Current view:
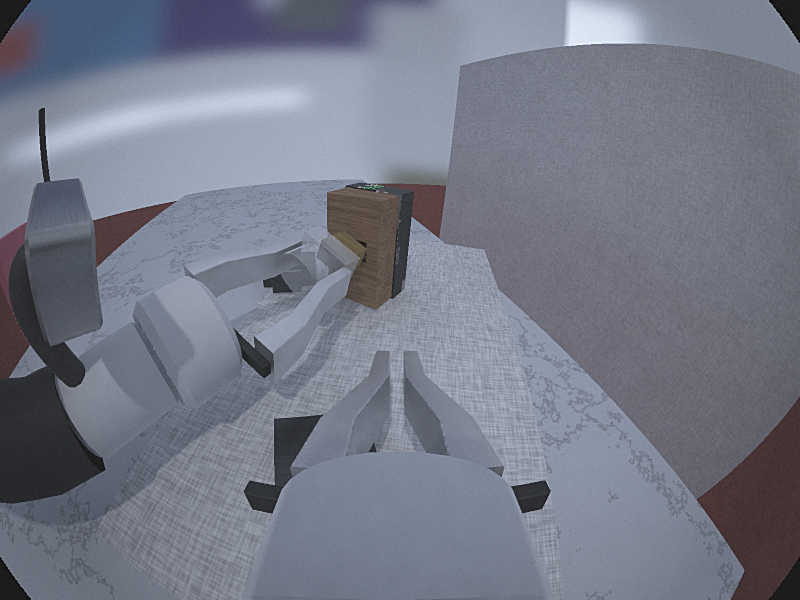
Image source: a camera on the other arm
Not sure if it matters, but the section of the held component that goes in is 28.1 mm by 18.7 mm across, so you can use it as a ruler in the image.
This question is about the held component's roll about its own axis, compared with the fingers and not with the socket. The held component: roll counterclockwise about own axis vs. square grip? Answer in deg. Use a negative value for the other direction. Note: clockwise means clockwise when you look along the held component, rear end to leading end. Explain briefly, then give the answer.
Across its leading end, its midline runs from (341, 239) to (363, 256)
Square in the fingers, that would run from (341, 241) to (364, 254)
So it's rolled about 10° clockwise
Answer: -10

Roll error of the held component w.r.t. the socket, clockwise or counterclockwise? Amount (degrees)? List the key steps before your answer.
Across its leading end, its midline runs from (341, 239) to (363, 256)
Matched to the socket, that would run from (340, 244) to (364, 251)
So it's rolled about 23° clockwise
Answer: Clockwise, 23 degrees

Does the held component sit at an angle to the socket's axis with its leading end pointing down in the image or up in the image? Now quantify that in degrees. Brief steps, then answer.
Leading end at (352, 247)
50 mm back along its center line: (312, 267)
If it were straight, that would be at (312, 267)
The difference has a component of 0.4 px up in the image
At about 1.3 px/mm, that's 0.4 / 1.3 = 0.3 mm
Its rear end leans asin(0.3 / 50) = 0° that way
Answer: 0 degrees

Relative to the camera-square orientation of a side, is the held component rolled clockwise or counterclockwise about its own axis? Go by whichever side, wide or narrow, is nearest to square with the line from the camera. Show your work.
Across its leading end, its midline runs from (341, 239) to (363, 256)
Square to the camera, that would run from (345, 234) to (358, 261)
So it's rolled about 33° counterclockwise
Answer: Counterclockwise

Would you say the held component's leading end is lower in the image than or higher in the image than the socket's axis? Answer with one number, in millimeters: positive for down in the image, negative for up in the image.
-1.4

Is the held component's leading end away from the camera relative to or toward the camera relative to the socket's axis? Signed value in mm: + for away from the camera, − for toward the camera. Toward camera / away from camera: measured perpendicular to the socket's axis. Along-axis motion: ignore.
-4.0

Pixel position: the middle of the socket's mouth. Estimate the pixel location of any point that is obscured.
(353, 249)

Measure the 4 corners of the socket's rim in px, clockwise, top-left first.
(340, 235), (366, 242), (365, 262), (340, 255)

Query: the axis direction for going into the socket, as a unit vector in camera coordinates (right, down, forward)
[0.48, -0.43, 0.76]

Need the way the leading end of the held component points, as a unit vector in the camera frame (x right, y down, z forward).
[0.48, -0.42, 0.77]

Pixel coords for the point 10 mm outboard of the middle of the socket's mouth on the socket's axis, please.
(346, 252)

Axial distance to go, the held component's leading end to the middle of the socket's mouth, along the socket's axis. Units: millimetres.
4.7 mm

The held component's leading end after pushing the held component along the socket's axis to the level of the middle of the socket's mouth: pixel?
(355, 246)
